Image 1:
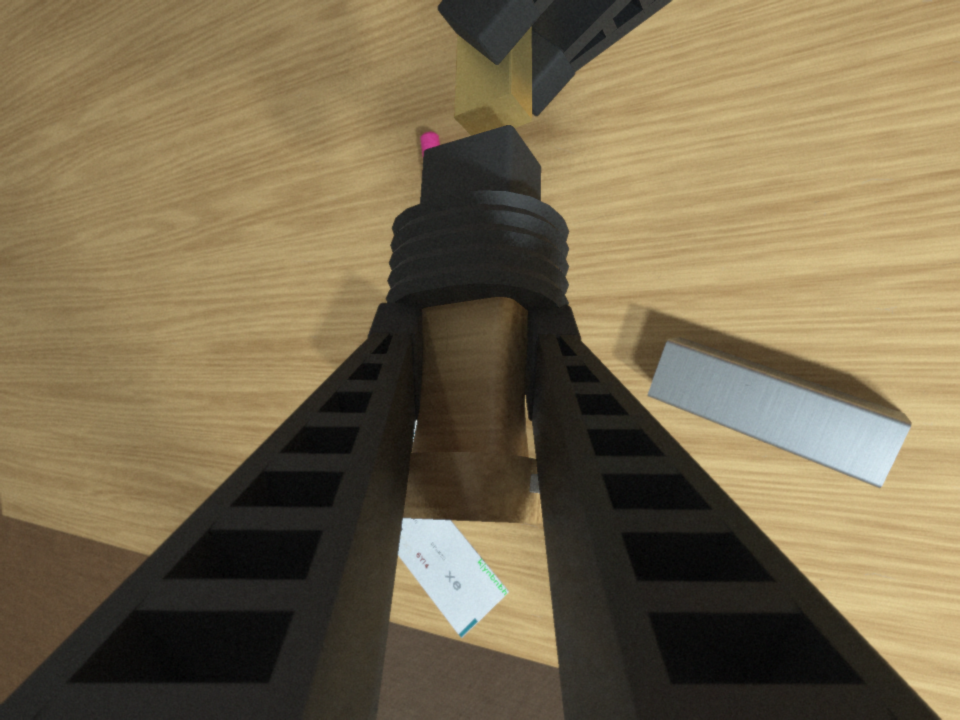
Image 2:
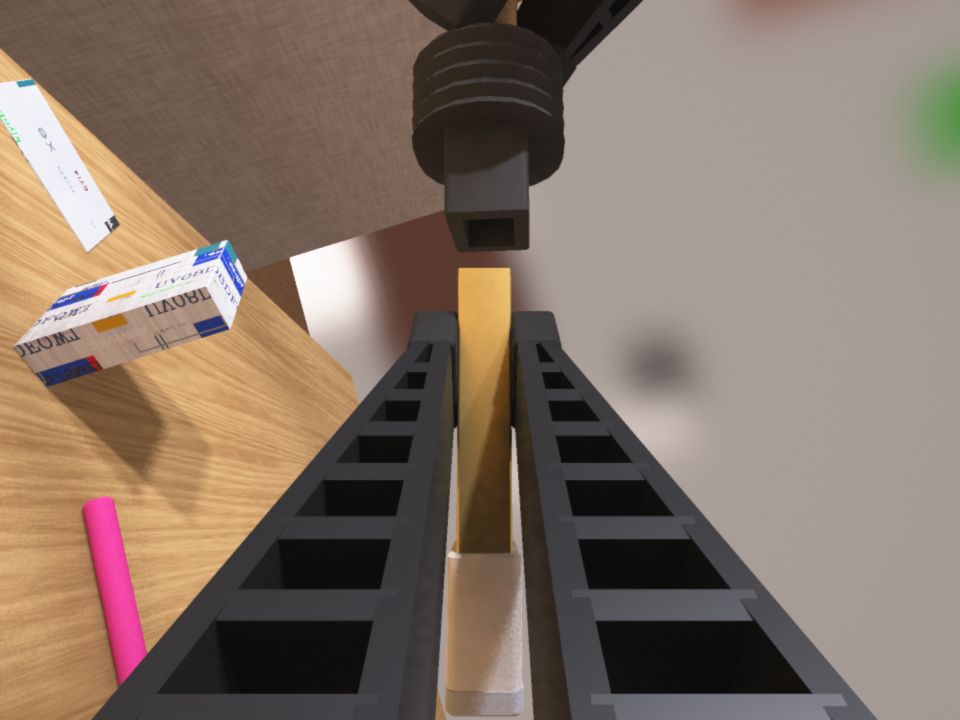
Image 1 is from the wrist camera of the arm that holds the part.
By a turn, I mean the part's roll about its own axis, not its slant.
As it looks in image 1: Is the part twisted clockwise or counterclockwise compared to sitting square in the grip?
Counterclockwise
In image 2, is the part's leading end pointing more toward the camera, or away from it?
Toward
